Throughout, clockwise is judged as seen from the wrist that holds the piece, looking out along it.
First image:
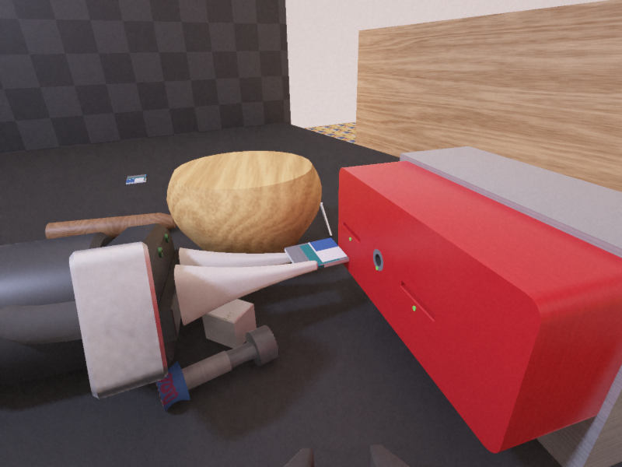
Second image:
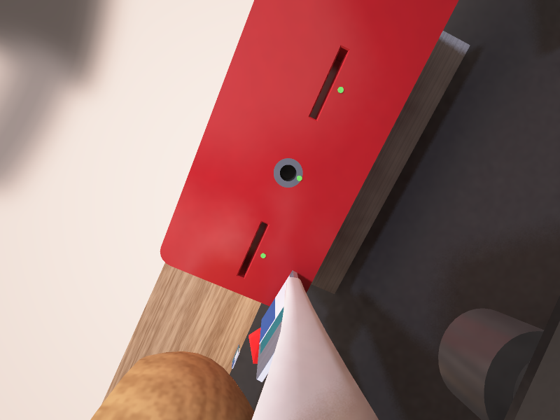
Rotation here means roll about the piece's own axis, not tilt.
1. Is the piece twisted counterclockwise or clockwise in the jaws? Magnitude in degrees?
clockwise, 21 degrees

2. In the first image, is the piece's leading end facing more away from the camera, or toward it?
away

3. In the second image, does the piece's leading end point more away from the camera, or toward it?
away
